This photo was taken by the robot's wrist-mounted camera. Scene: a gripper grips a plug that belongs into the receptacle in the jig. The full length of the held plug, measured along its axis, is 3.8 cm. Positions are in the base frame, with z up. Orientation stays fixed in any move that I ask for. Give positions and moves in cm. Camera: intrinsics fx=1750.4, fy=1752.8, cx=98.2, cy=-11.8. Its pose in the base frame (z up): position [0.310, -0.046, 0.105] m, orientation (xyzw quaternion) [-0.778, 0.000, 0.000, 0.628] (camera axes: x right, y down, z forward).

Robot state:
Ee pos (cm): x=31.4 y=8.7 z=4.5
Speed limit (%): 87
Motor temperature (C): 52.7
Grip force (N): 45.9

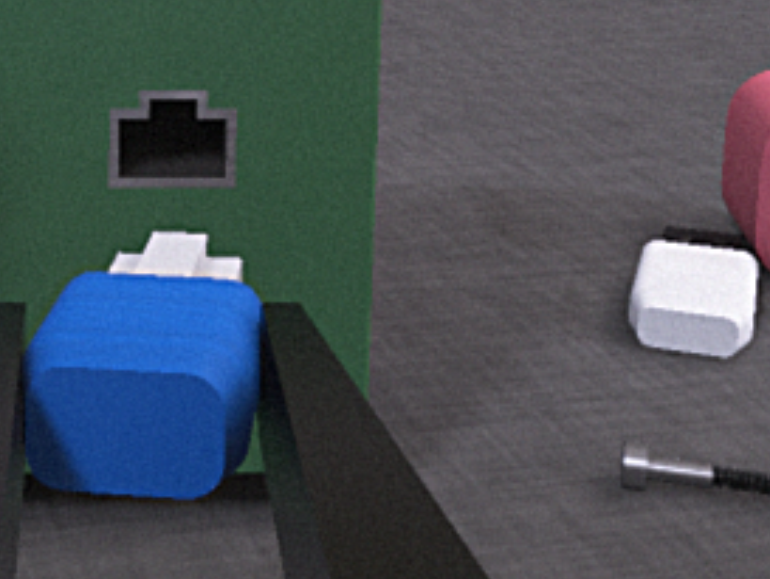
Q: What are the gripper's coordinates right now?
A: x=31.4 y=8.7 z=4.5

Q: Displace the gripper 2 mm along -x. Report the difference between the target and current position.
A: x=-0.2 y=0.0 z=0.0

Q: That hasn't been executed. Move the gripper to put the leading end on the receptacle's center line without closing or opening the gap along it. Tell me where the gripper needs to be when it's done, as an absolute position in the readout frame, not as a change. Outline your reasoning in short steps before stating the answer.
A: Now at x=31.4 y=8.7 z=4.5
Move by x=0.1 y=0.0 z=0.5
x: 31.4 + 0.1 = 31.5
y: 8.7 + 0.0 = 8.7
z: 4.5 + 0.5 = 5.0
=> x=31.5 y=8.7 z=5.0
